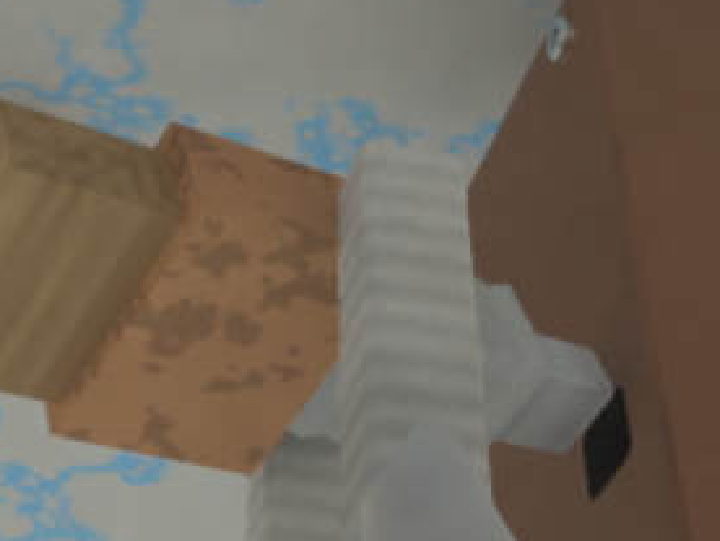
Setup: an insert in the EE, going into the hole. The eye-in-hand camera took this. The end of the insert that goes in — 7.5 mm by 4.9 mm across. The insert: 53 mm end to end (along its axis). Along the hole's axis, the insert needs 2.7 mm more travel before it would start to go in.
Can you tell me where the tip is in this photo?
(577, 402)
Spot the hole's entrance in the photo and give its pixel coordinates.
(606, 443)
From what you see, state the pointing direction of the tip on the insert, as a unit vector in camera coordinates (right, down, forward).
[0.81, 0.31, 0.50]
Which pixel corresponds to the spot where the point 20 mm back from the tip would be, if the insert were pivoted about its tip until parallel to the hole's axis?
(329, 366)
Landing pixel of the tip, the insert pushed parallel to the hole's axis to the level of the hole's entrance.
(609, 406)
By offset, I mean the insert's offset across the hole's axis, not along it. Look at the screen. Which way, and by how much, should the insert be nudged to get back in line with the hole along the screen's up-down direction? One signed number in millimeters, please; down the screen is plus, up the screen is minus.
+2.8 mm
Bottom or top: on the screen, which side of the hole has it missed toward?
top
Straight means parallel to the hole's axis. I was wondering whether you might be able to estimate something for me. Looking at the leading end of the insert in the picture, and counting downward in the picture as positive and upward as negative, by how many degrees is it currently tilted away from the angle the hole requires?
+5°
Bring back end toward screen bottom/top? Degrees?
Toward screen bottom, 5°
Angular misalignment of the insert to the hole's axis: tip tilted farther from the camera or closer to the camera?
farther
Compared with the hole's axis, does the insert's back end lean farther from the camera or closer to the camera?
closer
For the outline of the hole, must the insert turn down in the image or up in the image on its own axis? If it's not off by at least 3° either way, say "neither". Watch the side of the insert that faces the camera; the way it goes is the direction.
down
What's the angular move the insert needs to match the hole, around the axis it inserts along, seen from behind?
15 degrees clockwise
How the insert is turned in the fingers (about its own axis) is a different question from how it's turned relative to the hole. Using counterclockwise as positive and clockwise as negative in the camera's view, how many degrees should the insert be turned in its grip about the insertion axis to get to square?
-14°
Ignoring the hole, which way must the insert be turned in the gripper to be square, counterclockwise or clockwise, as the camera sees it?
It must be turned clockwise in the gripper.
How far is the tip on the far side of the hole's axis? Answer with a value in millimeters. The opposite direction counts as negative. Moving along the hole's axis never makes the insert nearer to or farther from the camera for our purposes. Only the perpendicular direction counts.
0.0
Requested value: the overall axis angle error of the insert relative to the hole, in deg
21
